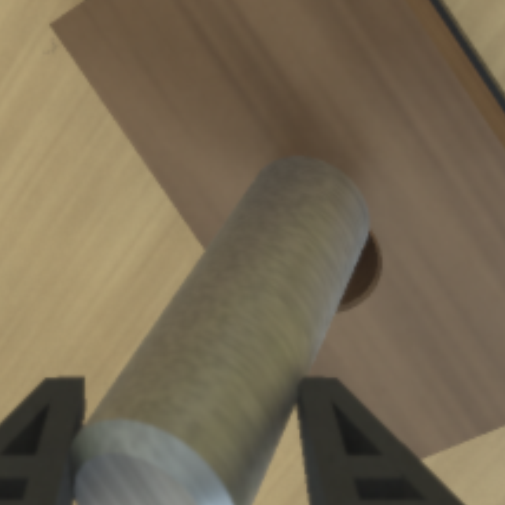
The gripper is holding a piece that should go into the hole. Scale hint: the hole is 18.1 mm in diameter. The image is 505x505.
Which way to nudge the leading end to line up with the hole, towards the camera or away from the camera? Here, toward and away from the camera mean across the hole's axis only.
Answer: away
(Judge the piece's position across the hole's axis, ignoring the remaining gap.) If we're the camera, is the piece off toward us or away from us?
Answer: toward us
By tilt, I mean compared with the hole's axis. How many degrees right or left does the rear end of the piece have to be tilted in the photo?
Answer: 6.6° right.
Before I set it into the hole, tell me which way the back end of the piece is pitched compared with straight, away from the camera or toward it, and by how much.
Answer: Away from the camera by 7.0°
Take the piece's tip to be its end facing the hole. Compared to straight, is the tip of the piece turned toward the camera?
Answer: Yes
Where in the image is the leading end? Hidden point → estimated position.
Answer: (311, 205)
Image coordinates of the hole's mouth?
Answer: (318, 257)
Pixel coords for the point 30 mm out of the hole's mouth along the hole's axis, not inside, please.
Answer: (287, 373)
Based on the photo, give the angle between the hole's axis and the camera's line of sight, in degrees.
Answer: 29.7
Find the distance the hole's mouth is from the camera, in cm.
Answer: 15.6 cm
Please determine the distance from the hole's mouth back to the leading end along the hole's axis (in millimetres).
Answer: 8.8
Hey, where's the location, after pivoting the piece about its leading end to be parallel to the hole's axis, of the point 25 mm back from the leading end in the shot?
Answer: (283, 296)
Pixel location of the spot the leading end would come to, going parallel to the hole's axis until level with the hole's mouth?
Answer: (319, 180)
